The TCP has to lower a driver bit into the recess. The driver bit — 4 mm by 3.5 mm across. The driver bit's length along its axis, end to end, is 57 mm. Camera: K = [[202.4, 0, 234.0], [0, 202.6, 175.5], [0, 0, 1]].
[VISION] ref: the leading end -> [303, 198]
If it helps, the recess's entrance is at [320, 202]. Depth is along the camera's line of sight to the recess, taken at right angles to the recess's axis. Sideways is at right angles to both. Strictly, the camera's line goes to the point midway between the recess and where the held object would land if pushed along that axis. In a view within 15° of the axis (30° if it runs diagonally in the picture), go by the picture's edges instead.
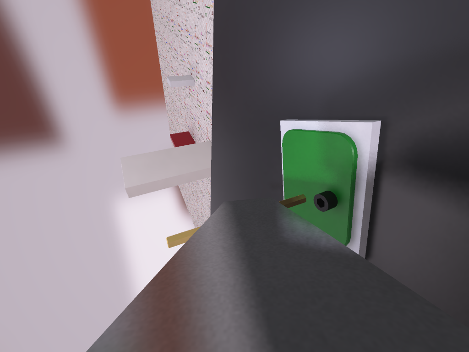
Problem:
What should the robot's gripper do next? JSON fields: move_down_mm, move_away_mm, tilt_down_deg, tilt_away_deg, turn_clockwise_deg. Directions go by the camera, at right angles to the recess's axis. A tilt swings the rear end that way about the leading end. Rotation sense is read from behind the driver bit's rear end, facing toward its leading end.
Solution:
{"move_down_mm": 4.5, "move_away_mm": 2.8, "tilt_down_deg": 2, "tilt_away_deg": -1, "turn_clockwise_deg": -1}

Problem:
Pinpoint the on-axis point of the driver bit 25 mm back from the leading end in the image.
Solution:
[252, 215]

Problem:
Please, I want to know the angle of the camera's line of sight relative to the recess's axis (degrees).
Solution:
49

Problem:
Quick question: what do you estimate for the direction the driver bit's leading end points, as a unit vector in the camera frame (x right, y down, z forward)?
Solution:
[0.91, -0.22, 0.35]

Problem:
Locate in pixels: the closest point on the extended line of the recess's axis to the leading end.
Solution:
[304, 209]

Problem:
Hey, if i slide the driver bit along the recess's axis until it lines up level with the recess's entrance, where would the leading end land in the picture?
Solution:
[320, 192]

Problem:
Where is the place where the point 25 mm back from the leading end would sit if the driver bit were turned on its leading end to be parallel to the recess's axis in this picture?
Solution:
[253, 217]
